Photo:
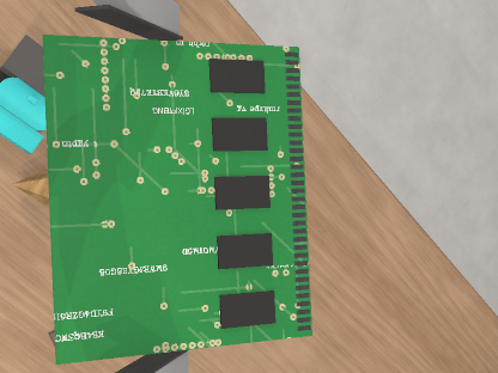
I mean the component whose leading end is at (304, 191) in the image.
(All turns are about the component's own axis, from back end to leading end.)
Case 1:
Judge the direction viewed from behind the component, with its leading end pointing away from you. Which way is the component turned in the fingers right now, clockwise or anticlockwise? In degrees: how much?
5 deg anticlockwise
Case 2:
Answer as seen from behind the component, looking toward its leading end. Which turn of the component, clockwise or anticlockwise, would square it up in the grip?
clockwise
